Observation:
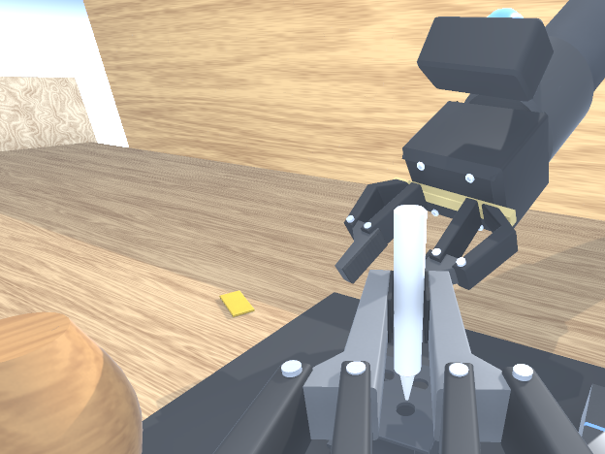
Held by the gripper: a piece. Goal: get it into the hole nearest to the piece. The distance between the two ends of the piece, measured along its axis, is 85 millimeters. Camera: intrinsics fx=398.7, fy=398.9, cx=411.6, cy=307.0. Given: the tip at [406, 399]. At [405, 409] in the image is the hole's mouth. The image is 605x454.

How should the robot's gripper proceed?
It's lined up and straight, so slide it straight in.
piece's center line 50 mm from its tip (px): [408, 300]
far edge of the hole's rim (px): [405, 402]
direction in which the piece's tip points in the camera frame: [-0.02, 0.87, 0.50]
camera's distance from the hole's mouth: 18.6 cm
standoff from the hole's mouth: 6 mm
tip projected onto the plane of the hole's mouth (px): [406, 409]
